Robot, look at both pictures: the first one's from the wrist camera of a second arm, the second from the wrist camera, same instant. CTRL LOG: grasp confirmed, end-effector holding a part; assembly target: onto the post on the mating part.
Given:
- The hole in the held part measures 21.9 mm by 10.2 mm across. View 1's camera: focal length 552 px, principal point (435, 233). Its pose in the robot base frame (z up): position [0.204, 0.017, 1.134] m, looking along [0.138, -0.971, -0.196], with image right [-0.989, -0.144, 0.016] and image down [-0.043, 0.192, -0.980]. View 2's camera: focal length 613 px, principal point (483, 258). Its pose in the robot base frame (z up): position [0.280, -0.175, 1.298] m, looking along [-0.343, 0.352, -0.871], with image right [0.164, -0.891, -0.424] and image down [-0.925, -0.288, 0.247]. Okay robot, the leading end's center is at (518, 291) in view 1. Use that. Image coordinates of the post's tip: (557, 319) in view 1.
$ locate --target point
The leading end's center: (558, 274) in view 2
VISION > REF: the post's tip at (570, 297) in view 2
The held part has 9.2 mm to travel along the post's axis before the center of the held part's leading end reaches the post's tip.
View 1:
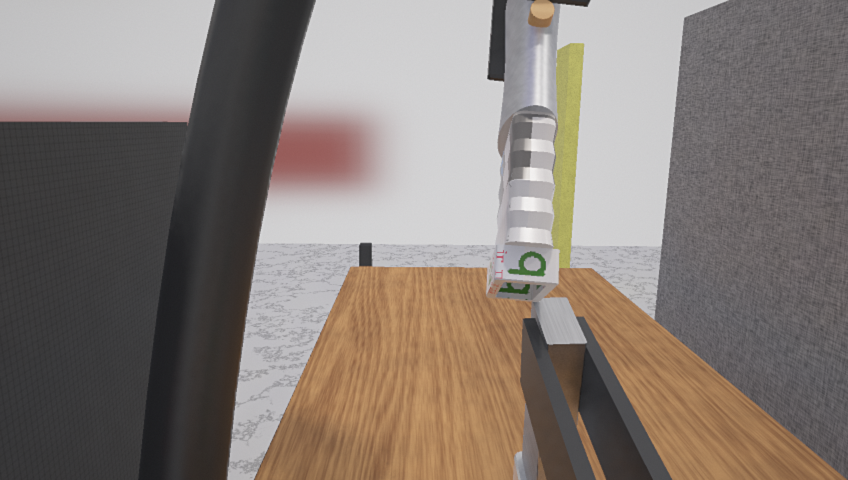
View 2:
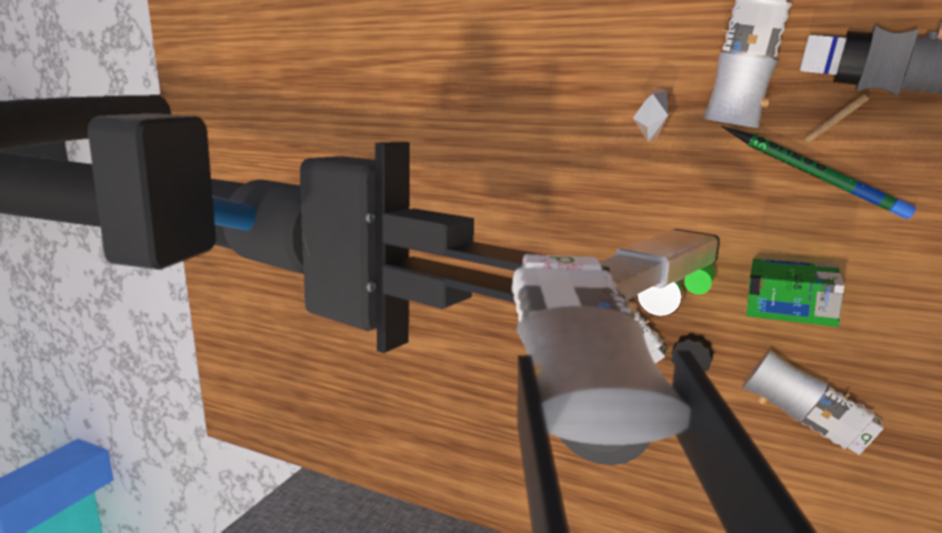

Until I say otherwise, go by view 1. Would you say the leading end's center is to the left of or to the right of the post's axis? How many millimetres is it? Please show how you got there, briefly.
Leading end at (518, 291), post at (557, 319)
Gap along the axis ≈ 9.2 mm
Pushed straight on, it lands at (517, 321)
Its miss has a component of 40.0 px left
Scale that way ≈ 3.84 px/mm
Offset = 40.0 / 3.84 = 10.4 mm
Answer: Left, 10.4 mm
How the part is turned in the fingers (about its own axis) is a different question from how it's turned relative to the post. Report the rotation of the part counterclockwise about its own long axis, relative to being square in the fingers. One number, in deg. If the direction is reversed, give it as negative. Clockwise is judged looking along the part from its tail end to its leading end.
-4
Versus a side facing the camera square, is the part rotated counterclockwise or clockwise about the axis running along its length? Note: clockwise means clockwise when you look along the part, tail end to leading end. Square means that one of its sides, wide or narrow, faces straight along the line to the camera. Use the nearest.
Counterclockwise
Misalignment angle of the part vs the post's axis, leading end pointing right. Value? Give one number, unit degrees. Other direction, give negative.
2
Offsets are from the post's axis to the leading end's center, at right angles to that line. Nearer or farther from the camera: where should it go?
farther
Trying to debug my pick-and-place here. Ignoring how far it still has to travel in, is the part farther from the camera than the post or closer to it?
Closer
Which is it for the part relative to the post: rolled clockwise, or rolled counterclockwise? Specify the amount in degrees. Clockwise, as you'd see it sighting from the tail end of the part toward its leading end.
Clockwise, 3°
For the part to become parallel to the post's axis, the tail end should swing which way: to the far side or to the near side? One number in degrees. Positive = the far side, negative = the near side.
-41
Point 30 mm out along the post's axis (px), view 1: (566, 215)
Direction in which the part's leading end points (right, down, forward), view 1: [-0.09, 0.96, -0.28]
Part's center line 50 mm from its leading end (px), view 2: (584, 340)
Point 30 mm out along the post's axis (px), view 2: (526, 316)
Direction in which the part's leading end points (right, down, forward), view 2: [-0.04, -0.36, 0.93]
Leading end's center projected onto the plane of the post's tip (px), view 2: (571, 270)
